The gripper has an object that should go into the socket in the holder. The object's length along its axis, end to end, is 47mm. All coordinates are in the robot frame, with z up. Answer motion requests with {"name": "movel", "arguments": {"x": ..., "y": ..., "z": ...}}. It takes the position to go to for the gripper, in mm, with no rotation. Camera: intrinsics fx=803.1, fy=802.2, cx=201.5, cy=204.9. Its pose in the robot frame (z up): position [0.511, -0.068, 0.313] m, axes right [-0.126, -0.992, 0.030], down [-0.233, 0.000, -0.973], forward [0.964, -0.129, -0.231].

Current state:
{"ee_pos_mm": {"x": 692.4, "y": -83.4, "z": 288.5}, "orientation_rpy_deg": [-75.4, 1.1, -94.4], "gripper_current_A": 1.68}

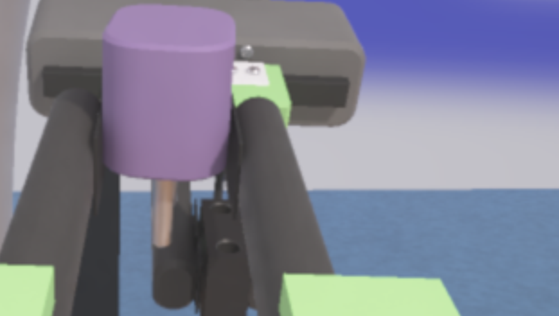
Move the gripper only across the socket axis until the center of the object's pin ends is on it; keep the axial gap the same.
{"name": "movel", "arguments": {"x": 699.2, "y": -99.0, "z": 290.3}}

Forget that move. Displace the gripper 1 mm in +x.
{"name": "movel", "arguments": {"x": 693.4, "y": -83.4, "z": 288.5}}

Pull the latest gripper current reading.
1.68 A
